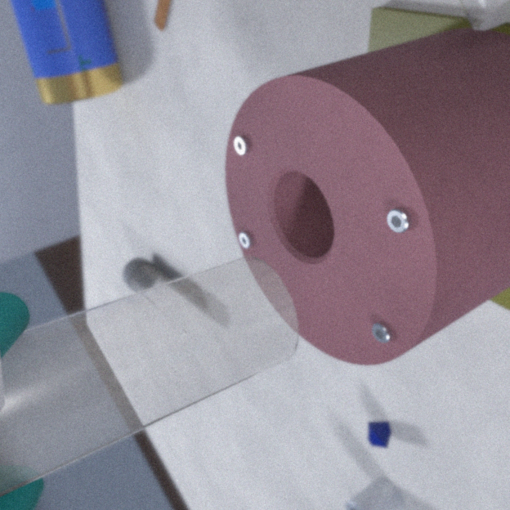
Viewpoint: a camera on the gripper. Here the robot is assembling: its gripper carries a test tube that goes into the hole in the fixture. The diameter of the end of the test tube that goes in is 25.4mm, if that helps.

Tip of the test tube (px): (264, 308)
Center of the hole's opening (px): (298, 217)
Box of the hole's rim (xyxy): [270, 173, 330, 259]
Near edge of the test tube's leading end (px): (292, 300)
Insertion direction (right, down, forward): [0.83, -0.38, 0.41]
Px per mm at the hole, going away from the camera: 2.1
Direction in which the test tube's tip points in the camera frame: [0.84, -0.29, 0.46]
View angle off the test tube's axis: 59°
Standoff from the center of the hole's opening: 32.5 mm

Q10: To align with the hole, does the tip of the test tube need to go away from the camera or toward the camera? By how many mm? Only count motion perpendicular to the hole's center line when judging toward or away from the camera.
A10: Away, 19.5 mm

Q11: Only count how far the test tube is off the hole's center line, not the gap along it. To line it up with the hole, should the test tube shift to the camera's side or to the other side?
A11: the other side

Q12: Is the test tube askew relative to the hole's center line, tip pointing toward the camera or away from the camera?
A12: Away

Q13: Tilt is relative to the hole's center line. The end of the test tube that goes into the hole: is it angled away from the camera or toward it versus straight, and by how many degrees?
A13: Away from the camera, 3°

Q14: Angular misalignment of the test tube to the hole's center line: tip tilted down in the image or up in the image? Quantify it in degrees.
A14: Down, 4°

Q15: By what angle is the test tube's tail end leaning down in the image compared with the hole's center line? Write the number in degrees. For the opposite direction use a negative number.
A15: -4
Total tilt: 6°
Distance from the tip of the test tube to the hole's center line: 26.2 mm
